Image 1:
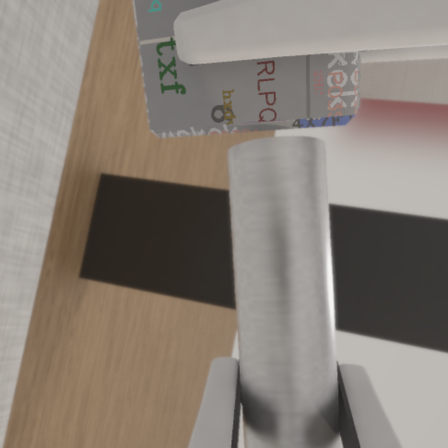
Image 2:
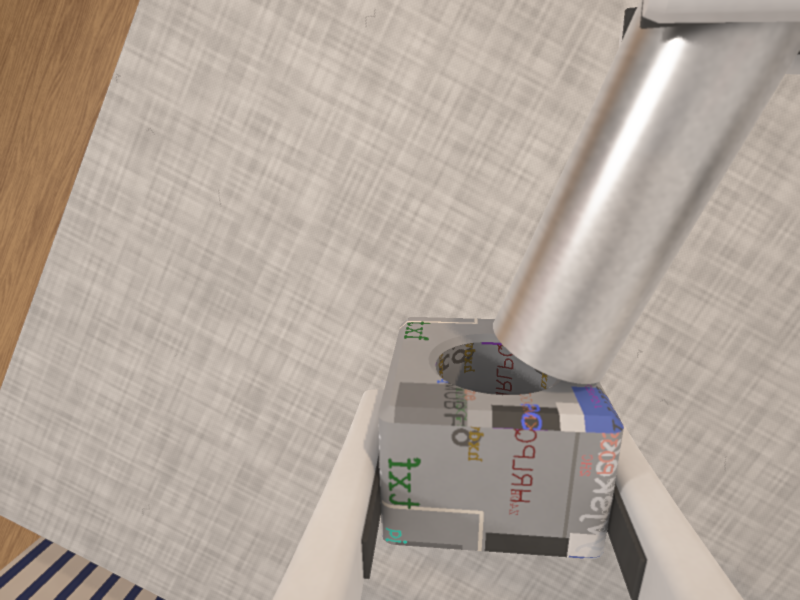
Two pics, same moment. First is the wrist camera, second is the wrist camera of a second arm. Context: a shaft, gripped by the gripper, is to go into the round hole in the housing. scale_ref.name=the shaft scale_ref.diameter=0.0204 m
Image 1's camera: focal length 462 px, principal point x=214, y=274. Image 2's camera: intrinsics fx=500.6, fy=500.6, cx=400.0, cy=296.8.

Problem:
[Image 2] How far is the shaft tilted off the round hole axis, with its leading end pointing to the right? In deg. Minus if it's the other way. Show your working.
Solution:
Leading end at x=547, y=346
50 mm back along its center line: x=708, y=39
If it were straight, that would be at x=579, y=24
The difference has a component of 130.4 px to the right
At about 7.92 px/mm, that's 130.4 / 7.92 = 16.5 mm
Its tail end leans asin(16.5 / 50) = 19° that way, so its leading end points to the left
Final answer: -19
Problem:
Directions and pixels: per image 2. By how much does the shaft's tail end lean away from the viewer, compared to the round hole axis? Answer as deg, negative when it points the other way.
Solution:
-1
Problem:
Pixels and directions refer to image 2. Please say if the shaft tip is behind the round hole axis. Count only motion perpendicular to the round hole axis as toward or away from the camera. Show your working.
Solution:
Image 2: leading end at x=547, y=346, round hole at x=495, y=360
Image 1: leading end at x=275, y=149, round hole at x=270, y=125
Let g be the gap along the axis, d the offset away from image 2's camera, and s the offset to the right in image 2
s ≈ 8.9 mm
In image 2 it looks 3.2 mm out along the axis: 0.9 g + 0.44 d - 0.02 s = 3.2
In image 1 it looks 0.9 mm across the axis (right is positive): -1.0 d - 0.03 s = 0.9
Solving: g = 4.3 mm, d = -1.2 mm
Final answer: no
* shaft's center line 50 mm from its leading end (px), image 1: x=288, y=384
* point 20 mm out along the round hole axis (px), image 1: x=273, y=212
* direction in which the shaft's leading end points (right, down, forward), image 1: [-0.06, -1.00, -0.03]
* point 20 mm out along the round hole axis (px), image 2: x=502, y=255
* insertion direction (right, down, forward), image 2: [0.01, 0.94, 0.33]
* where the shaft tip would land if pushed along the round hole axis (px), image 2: x=545, y=369
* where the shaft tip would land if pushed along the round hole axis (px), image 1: x=274, y=127
